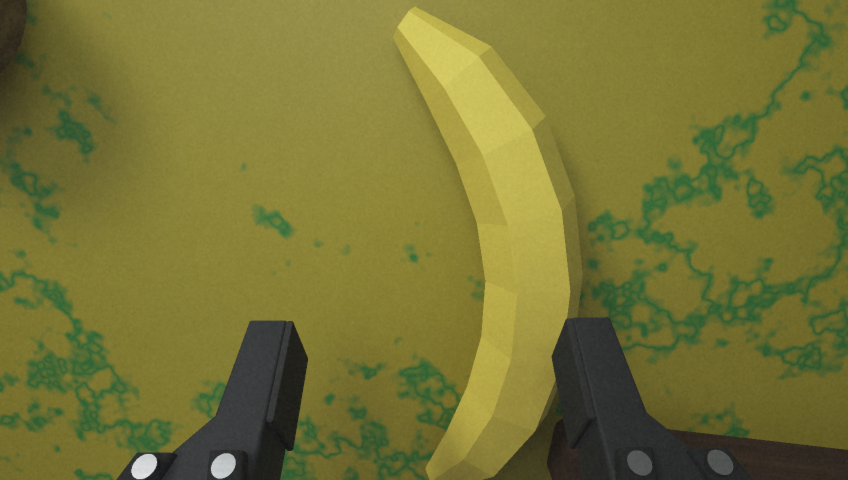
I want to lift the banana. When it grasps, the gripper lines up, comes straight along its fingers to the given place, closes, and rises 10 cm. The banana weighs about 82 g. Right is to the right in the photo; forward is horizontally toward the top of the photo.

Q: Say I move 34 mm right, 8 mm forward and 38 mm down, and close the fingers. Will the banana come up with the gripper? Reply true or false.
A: true
